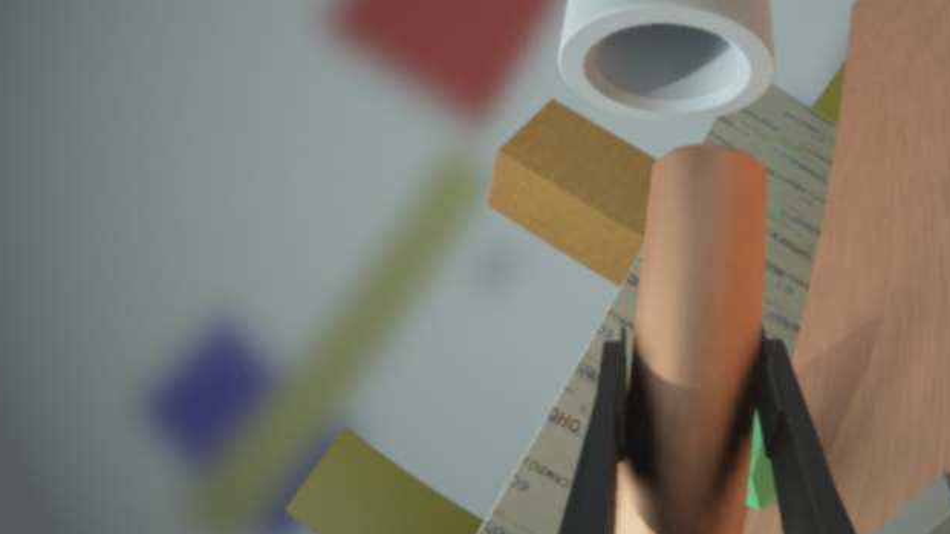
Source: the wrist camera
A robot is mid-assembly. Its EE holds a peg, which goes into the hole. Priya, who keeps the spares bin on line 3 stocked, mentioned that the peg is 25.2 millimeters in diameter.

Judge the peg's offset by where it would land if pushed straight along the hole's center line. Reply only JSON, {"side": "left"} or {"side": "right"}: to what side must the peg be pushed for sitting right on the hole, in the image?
{"side": "left"}

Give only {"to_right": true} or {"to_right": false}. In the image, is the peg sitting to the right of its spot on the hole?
{"to_right": true}

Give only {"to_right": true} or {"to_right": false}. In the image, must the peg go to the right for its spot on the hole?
{"to_right": false}

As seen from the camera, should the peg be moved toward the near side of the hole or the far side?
near

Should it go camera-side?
Yes.

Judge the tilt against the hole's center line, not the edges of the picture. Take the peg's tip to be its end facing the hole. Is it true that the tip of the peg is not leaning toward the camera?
Yes

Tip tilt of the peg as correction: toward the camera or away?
As correction, the tip should be tilted 3° toward the camera.

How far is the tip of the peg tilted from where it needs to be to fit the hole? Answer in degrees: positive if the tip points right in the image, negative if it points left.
+3°

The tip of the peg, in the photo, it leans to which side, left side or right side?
right
